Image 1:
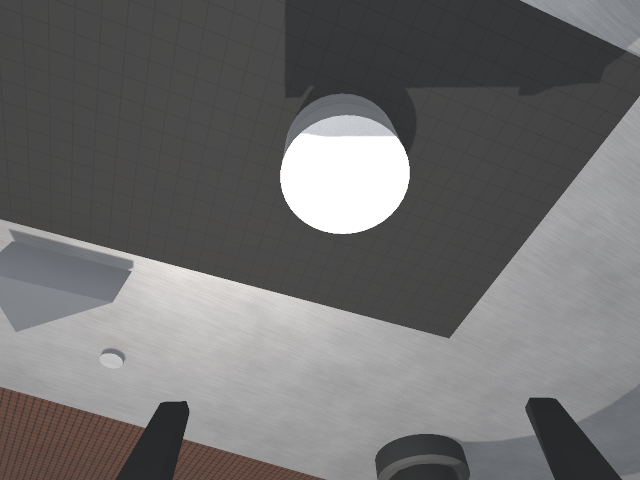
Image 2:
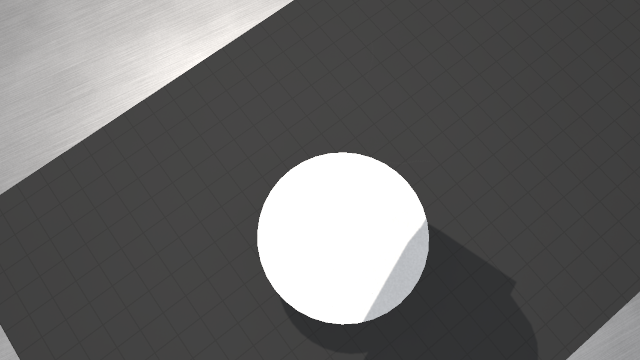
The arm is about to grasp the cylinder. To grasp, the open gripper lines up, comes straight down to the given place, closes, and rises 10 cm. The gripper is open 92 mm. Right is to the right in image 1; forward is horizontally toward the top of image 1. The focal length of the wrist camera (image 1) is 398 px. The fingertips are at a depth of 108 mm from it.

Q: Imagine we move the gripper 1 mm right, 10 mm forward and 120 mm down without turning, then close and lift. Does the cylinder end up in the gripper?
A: Yes.

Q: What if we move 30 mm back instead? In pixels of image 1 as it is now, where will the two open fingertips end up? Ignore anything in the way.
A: [206, 464] and [499, 461]

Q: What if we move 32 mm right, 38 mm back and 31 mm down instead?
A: [310, 392] and [546, 389]

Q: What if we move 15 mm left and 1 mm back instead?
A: [133, 407] and [472, 404]

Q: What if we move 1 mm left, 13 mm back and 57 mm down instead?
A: [228, 299] and [453, 296]

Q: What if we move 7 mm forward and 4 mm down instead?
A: [189, 377] and [529, 374]

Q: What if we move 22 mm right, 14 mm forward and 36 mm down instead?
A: [278, 279] and [560, 277]
